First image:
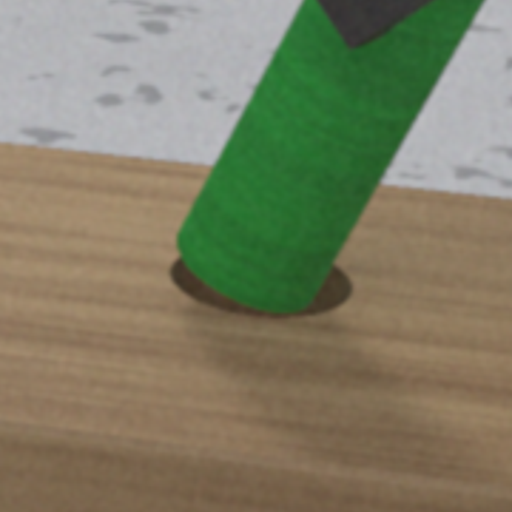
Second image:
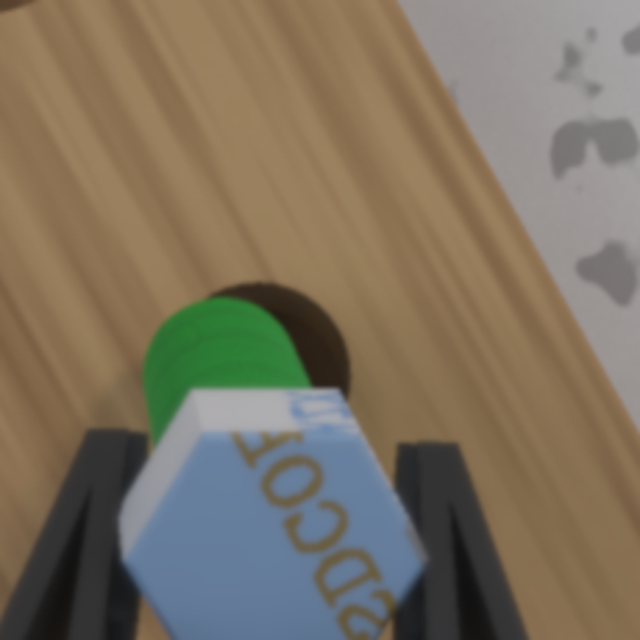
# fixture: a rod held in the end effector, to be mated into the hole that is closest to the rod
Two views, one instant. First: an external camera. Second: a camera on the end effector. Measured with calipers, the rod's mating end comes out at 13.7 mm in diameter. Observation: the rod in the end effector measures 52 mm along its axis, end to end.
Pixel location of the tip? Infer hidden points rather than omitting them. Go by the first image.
[244, 265]
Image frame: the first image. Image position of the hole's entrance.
[260, 279]
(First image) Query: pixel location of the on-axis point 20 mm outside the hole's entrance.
[284, 78]
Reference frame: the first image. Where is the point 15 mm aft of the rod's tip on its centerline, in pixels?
[317, 134]
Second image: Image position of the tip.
[220, 374]
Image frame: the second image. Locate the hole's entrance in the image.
[257, 375]
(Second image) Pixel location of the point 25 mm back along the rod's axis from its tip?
[243, 452]
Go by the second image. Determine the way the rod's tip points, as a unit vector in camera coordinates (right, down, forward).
[-0.09, -0.35, 0.93]
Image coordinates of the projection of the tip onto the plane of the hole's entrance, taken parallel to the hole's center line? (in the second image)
[220, 377]
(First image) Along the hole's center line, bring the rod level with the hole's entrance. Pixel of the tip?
[241, 290]
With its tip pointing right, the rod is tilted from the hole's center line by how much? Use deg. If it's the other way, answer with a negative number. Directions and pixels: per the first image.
-19
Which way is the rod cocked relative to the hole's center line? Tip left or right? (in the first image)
left
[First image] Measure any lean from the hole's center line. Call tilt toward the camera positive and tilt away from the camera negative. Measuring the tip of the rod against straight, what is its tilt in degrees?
-6°
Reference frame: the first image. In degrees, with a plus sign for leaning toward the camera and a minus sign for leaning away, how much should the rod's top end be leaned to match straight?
-6°
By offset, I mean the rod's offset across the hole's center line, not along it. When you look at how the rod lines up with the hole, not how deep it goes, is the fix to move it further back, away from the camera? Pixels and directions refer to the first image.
Yes
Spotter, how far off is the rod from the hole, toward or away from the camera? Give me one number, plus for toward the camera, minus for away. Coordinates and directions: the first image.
+3 mm
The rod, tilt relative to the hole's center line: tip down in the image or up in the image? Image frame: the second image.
up
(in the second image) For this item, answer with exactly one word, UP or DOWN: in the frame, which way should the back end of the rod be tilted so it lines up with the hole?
UP
